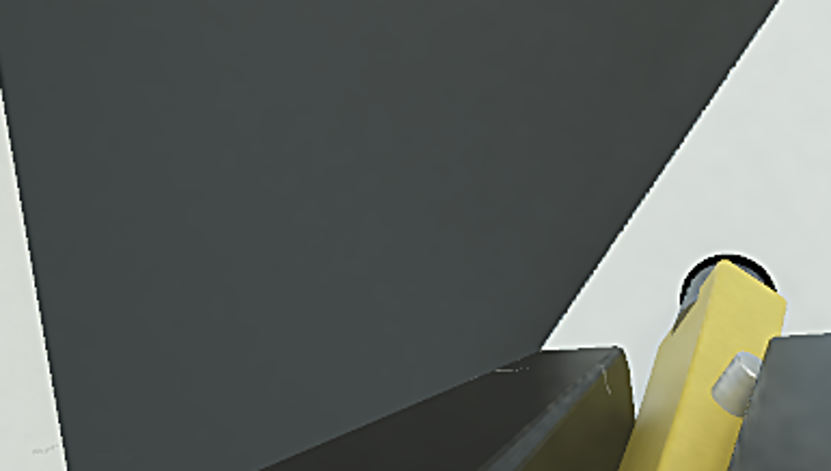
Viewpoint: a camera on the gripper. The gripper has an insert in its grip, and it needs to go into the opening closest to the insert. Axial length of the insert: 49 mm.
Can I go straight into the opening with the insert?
Yes. It's lined up and straight, so slide it straight in.
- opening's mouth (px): [728, 300]
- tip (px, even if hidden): [728, 301]
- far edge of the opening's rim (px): [717, 345]
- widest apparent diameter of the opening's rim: 98 px
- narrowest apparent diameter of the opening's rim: 92 px
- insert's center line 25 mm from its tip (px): [694, 436]
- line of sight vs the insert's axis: 21.2°

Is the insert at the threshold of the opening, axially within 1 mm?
yes
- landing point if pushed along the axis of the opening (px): [728, 300]
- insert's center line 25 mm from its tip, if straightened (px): [694, 436]
